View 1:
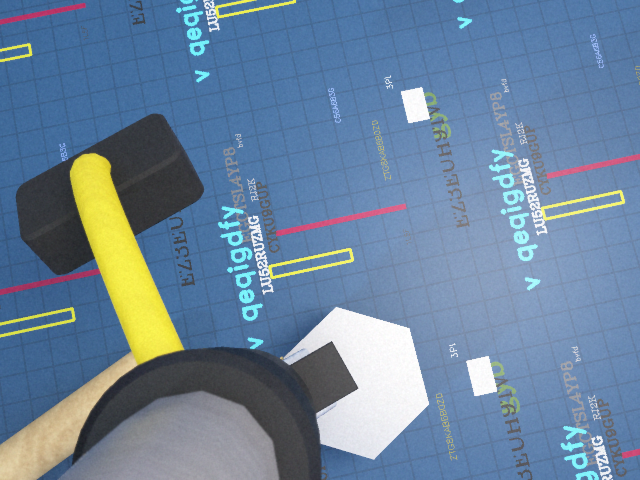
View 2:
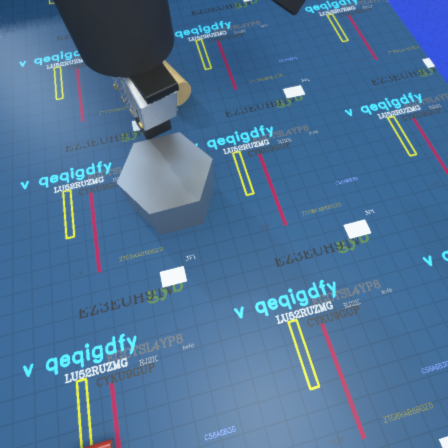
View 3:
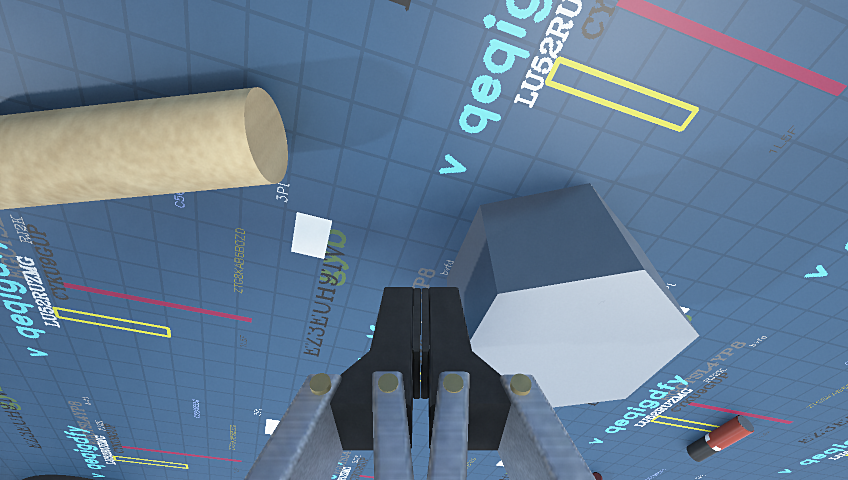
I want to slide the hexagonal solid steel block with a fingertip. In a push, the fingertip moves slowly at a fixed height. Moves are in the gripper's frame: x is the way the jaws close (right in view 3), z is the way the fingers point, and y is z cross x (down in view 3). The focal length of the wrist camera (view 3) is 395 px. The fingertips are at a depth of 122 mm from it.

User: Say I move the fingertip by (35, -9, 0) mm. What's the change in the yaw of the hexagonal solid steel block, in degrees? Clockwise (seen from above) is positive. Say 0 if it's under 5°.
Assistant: 21
